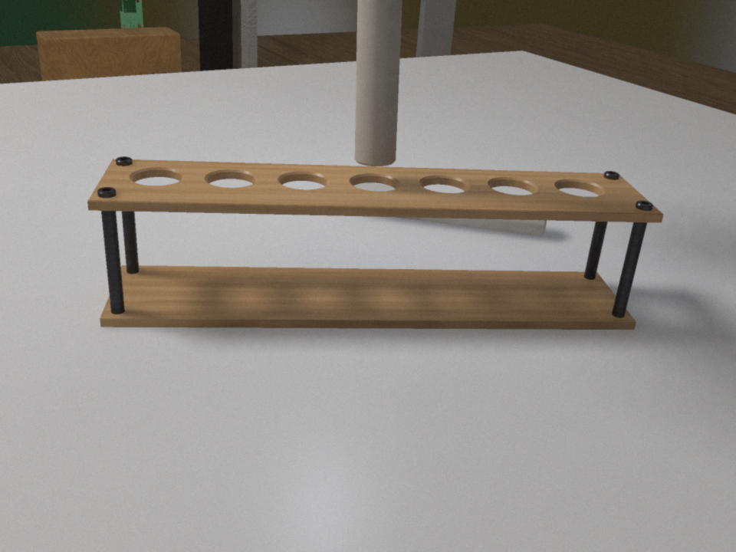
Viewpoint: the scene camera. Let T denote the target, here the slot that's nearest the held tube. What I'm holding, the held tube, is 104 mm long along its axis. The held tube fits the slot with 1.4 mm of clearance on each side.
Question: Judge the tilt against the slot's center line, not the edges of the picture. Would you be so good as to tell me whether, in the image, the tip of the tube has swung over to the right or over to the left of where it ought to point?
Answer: It has swung 2° over to the right.
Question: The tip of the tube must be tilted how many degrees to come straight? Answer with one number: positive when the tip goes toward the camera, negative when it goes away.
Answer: -4°
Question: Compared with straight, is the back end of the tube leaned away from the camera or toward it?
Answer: Away from the camera
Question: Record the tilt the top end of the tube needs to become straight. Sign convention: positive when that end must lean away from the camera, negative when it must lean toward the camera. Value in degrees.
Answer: -4°
